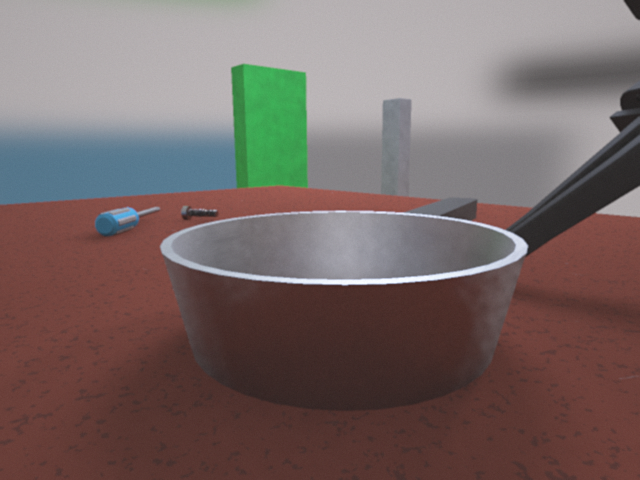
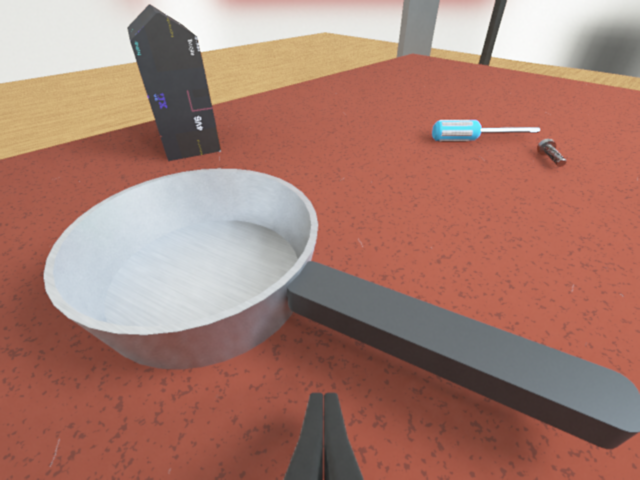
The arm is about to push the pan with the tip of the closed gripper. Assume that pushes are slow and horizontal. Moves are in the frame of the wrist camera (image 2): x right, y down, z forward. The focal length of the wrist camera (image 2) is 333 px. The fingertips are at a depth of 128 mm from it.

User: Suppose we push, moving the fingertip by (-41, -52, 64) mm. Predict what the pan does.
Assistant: It slides, and turns counterclockwise by about 20° (seen from above).

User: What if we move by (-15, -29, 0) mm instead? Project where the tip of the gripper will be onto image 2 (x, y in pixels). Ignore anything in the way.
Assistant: (284, 335)
